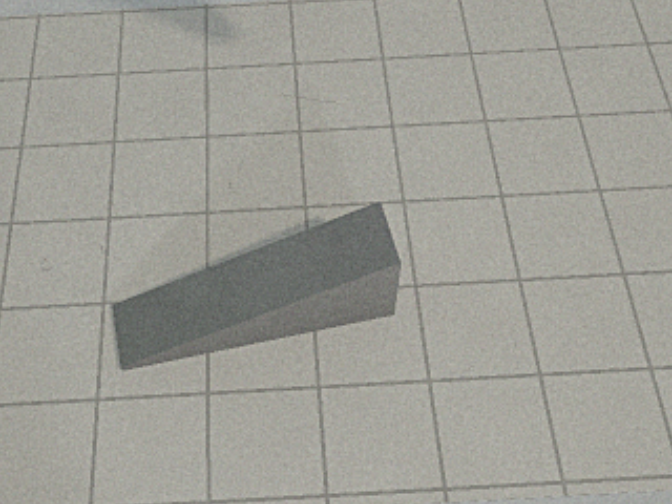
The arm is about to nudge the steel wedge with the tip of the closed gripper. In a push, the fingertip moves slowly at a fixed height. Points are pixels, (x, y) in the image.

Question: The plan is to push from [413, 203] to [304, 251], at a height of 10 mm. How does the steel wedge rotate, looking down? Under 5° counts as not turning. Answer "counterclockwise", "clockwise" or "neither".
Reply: neither
